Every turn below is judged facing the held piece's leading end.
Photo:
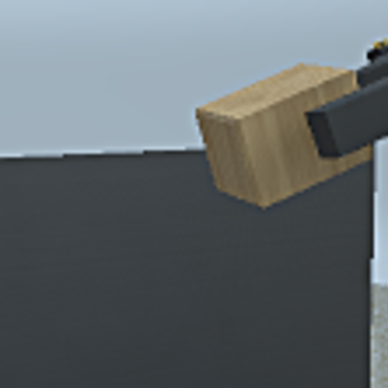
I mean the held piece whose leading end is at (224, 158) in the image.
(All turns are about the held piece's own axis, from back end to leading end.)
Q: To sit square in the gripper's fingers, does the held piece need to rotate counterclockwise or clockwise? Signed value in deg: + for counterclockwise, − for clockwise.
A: +10.1
